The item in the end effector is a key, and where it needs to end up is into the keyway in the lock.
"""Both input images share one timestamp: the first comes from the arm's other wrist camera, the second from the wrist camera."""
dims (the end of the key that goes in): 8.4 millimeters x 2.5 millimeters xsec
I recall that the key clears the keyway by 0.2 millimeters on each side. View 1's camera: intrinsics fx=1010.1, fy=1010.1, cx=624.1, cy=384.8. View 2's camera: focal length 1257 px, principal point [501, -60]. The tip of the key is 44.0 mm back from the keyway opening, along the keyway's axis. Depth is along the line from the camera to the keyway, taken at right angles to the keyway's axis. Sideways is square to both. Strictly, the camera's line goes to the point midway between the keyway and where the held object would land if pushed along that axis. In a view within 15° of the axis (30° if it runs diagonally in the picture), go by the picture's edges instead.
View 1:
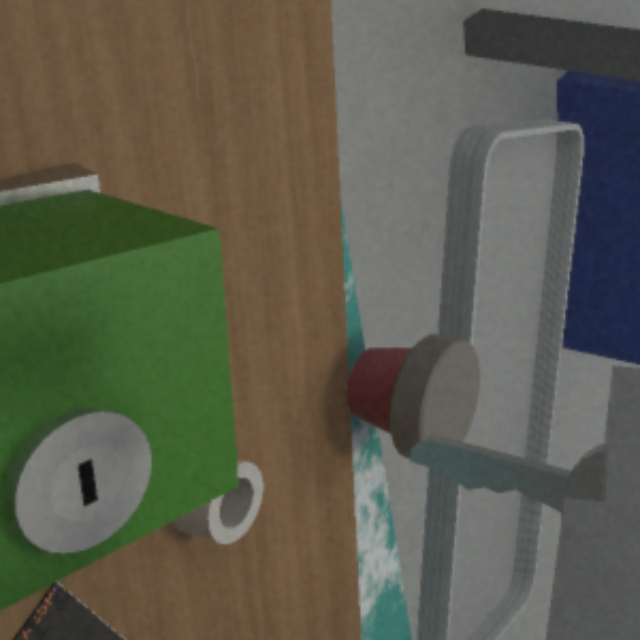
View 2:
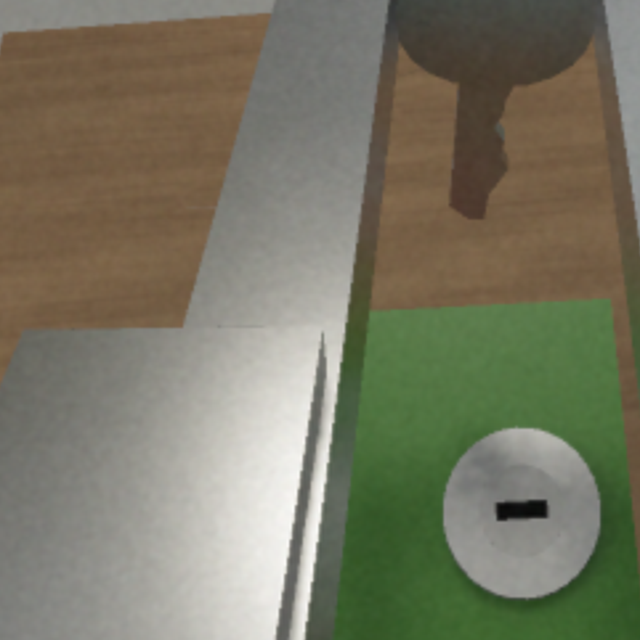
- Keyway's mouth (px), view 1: [87, 482]
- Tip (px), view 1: [412, 452]
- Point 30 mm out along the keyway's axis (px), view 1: [207, 539]
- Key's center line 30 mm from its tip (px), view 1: [566, 493]
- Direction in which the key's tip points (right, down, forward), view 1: [-0.96, -0.24, 0.11]
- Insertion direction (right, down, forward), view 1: [-0.88, -0.27, 0.40]
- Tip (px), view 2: [475, 212]
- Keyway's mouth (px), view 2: [521, 510]
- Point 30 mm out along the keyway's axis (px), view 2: [526, 476]
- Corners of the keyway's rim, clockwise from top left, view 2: [495, 502], [547, 499], [548, 517], [496, 521]
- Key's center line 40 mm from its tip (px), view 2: [494, 23]
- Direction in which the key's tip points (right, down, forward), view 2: [-0.08, 0.76, 0.64]
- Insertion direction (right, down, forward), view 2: [-0.01, 0.55, 0.84]
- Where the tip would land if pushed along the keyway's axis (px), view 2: [477, 300]
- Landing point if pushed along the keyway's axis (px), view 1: [242, 387]

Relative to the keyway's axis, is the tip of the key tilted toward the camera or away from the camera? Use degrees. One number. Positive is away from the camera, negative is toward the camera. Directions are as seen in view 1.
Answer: -16

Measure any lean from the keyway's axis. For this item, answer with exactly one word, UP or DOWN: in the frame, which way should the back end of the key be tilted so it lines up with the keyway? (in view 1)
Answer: DOWN

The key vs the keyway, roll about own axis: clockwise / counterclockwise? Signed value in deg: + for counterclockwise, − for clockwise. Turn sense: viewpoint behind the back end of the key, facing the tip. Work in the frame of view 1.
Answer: -3

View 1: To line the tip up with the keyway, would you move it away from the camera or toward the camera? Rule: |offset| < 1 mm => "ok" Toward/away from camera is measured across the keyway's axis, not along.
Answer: Toward

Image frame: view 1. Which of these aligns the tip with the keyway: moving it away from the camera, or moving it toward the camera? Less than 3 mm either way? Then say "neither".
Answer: Toward

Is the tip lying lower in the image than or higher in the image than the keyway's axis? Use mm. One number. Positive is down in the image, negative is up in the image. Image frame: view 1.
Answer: -27.5
